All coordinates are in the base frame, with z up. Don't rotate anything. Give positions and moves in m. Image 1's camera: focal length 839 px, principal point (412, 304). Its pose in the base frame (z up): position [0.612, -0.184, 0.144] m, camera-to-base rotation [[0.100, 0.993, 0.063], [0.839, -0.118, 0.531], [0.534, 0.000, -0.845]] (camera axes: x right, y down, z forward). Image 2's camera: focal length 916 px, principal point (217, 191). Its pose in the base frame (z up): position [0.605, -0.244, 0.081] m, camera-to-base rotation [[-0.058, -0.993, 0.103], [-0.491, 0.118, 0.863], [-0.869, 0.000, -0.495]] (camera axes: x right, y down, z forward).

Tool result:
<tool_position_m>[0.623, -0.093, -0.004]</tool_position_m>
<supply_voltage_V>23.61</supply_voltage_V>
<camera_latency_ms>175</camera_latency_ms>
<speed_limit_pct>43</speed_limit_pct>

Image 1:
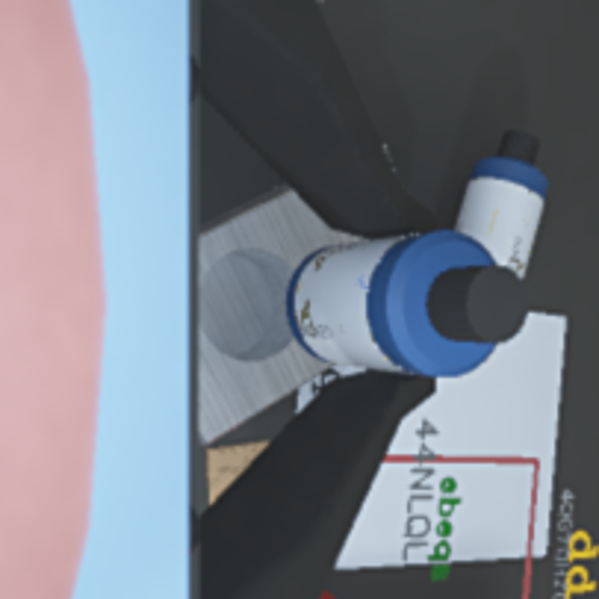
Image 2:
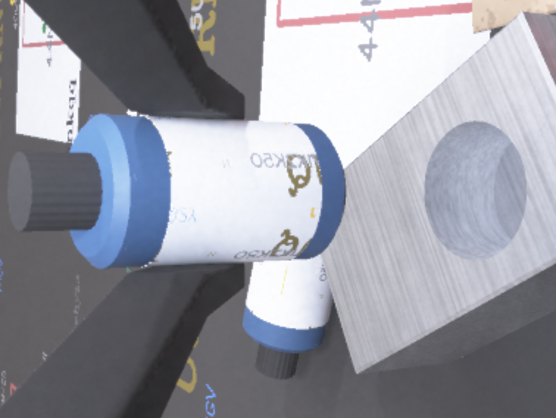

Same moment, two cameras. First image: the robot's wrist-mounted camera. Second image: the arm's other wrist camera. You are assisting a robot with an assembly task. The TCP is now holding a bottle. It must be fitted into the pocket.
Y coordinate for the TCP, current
-0.093 m

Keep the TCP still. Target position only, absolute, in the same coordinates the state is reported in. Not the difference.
[0.623, -0.093, -0.004]

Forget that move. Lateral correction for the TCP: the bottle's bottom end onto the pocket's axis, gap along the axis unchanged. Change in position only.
[0.000, -0.005, 0.000]

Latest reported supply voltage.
23.61 V
